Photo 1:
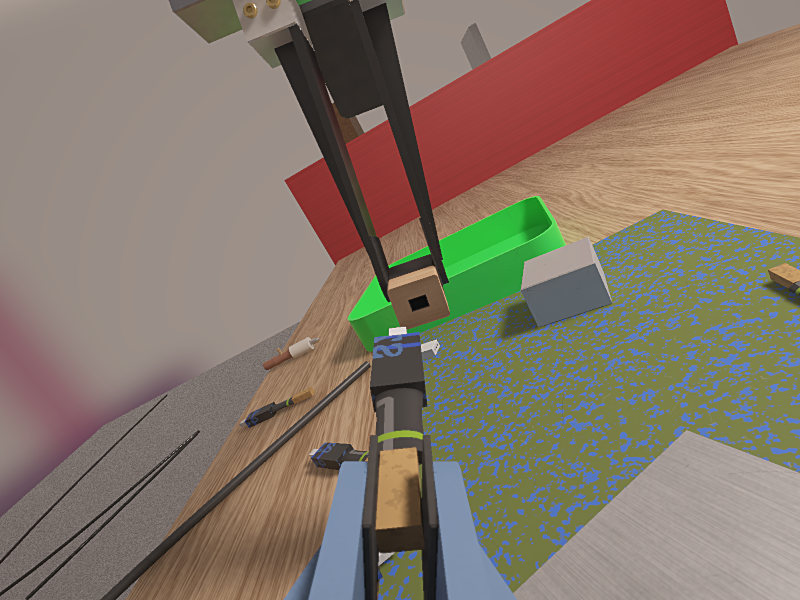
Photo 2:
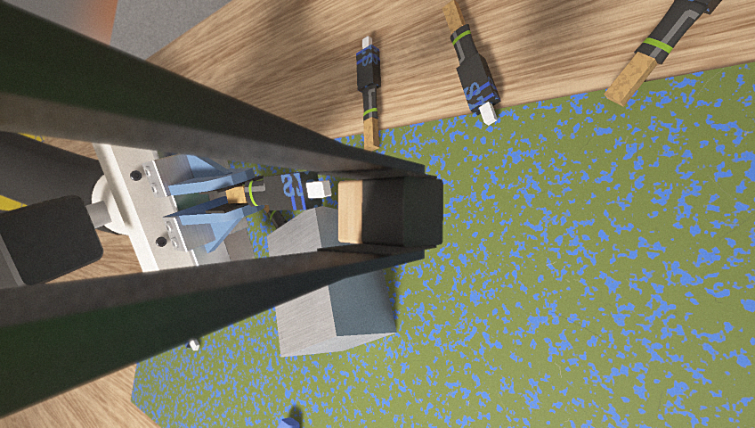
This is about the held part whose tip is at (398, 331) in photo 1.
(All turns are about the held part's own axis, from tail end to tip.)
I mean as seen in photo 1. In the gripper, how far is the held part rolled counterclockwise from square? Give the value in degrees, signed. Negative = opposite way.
7
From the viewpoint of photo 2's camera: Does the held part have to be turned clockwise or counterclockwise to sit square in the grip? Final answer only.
Counterclockwise
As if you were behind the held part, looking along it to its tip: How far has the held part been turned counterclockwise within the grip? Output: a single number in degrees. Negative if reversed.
7
